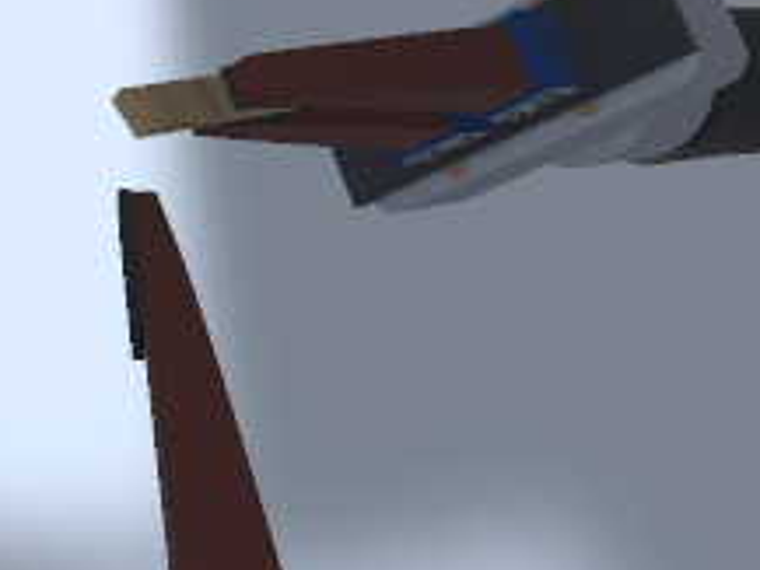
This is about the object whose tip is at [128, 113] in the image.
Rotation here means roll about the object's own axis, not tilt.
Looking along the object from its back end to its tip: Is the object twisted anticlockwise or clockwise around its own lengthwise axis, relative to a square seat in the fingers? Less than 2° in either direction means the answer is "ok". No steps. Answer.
clockwise
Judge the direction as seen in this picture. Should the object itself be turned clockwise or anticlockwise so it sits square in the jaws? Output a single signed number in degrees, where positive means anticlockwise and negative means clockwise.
-13
